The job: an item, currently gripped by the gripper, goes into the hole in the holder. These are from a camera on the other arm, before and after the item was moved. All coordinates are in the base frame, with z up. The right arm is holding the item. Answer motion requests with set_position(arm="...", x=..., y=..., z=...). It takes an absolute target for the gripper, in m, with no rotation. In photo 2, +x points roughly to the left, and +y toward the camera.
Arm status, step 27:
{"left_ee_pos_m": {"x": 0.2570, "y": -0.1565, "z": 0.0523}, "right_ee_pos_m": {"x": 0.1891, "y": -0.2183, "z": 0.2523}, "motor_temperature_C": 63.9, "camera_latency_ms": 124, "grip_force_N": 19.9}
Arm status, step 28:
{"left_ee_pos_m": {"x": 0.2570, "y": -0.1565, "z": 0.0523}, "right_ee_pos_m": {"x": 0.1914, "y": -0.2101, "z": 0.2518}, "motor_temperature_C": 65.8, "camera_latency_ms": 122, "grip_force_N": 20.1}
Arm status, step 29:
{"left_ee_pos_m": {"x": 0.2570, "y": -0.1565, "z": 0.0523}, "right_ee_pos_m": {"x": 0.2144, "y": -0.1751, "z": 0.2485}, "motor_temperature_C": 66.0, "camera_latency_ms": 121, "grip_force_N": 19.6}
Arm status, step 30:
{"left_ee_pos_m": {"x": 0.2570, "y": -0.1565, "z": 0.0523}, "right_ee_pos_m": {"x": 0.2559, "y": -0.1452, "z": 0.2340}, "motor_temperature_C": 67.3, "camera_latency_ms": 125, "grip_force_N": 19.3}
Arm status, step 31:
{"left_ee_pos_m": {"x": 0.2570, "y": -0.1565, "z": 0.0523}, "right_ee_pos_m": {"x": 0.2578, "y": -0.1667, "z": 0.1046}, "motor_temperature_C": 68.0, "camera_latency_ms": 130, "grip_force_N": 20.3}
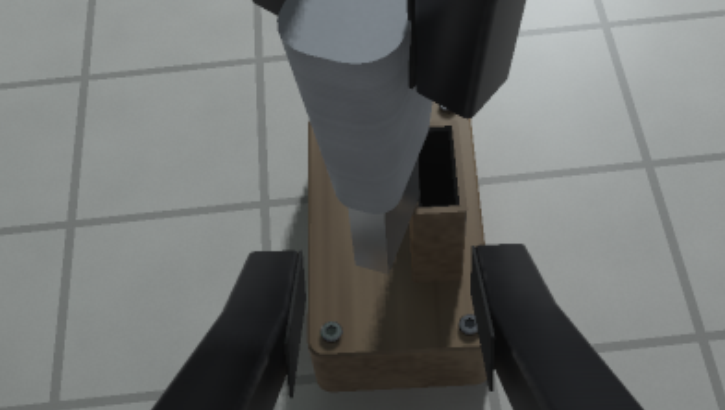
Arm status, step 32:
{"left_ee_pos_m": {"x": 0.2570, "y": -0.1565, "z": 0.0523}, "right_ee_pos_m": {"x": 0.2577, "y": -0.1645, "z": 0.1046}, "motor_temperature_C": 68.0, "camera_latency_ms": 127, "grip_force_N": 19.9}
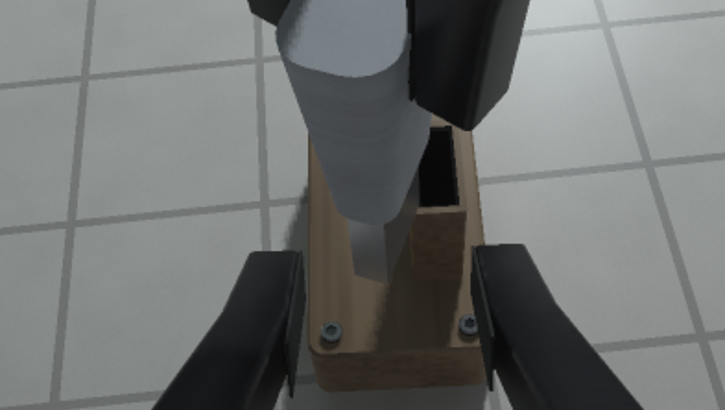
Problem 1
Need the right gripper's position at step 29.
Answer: {"x": 0.2144, "y": -0.1751, "z": 0.2485}
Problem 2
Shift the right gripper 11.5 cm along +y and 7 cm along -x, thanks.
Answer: set_position(arm="right", x=0.1877, y=-0.0495, z=0.1046)
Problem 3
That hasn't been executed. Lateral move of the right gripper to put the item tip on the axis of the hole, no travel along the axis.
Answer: set_position(arm="right", x=0.2495, y=-0.1841, z=0.1046)
